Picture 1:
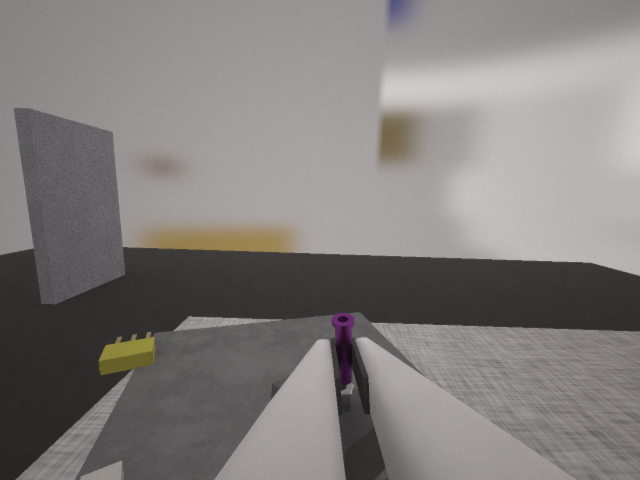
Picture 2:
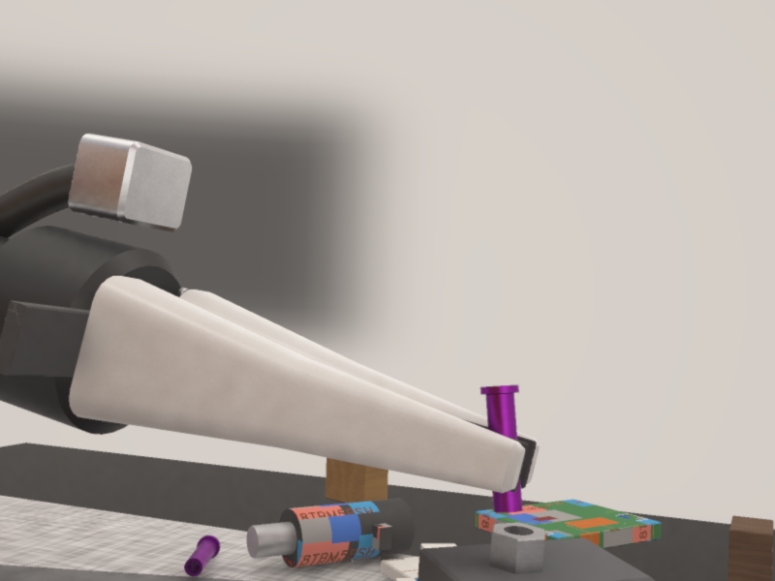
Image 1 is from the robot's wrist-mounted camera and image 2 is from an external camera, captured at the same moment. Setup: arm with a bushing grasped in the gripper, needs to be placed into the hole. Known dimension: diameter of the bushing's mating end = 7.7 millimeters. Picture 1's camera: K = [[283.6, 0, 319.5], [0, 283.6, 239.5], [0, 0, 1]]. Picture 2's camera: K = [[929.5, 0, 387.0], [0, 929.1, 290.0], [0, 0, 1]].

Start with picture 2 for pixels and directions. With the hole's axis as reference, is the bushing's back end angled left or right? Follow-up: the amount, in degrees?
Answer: 8° left
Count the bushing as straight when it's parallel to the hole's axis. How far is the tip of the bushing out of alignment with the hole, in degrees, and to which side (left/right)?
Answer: 8 degrees, right
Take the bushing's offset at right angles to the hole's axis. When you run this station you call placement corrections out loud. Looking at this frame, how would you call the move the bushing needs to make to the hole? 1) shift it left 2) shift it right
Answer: 2
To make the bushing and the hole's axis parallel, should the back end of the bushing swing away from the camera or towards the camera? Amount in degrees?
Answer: 10° towards
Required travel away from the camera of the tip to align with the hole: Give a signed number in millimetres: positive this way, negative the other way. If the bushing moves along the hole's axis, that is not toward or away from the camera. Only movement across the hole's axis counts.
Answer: 1
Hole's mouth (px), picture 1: (338, 385)
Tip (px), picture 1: (344, 378)
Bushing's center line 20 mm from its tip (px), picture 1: (343, 343)
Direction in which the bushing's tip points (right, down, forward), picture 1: [0.04, 0.95, 0.29]
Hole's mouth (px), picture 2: (518, 530)
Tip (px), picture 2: (508, 511)
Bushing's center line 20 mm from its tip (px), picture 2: (502, 434)
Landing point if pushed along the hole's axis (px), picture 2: (506, 530)
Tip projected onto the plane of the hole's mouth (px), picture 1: (343, 389)
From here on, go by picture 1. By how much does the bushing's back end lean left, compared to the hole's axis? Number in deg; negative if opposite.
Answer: 6
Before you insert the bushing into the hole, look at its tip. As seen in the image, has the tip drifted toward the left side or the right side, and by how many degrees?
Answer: The right side, 6 degrees
